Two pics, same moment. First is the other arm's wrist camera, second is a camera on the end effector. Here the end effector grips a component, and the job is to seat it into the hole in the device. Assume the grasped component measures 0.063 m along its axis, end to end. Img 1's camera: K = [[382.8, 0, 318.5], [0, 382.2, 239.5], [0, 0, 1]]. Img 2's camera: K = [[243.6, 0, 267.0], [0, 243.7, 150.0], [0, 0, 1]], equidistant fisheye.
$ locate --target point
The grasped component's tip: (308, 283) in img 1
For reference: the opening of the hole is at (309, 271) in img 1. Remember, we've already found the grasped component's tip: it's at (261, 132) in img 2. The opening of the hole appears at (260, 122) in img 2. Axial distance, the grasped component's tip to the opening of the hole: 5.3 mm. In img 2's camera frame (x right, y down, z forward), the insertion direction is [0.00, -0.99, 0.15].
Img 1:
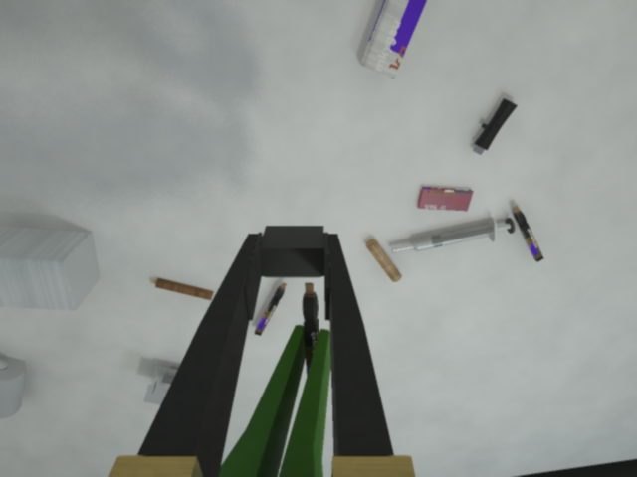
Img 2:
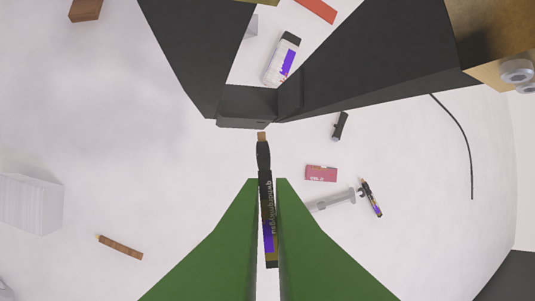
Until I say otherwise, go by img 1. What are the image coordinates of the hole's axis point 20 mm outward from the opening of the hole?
(309, 306)
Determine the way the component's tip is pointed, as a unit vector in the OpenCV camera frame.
[-0.04, -0.96, -0.29]
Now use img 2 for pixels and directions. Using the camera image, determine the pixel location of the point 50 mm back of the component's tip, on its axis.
(270, 238)
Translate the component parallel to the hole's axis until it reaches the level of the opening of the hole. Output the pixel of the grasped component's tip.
(261, 121)
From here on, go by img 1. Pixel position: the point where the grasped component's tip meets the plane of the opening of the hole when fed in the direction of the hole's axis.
(308, 273)
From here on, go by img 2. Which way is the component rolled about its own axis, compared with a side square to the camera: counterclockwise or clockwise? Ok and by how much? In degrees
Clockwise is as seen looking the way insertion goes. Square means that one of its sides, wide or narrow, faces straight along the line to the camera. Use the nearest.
Unclear from this view: somewhere between 15° clockwise and 40° counterclockwise. A closer look or another angle would help.
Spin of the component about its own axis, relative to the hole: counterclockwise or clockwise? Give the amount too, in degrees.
Unclear from this view: probably between 23° clockwise and 23° counterclockwise. I'd look again from closer, or from another side.
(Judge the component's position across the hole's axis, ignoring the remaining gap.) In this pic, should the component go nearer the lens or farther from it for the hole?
Farther
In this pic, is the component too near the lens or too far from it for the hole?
Too near
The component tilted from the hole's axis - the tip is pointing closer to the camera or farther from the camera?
farther
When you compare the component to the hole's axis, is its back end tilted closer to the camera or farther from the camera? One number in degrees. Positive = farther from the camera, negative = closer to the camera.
-9
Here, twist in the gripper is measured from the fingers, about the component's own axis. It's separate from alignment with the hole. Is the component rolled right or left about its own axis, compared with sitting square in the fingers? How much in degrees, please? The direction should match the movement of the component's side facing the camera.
Hard to tell from this view: probably between 30° left and 17° right. A closer look or another angle would help.
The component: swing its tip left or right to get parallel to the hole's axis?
right
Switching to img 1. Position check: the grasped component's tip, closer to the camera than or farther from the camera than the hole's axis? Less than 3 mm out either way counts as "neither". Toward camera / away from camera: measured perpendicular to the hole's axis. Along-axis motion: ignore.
neither
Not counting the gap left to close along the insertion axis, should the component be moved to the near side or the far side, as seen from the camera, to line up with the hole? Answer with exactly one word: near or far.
far
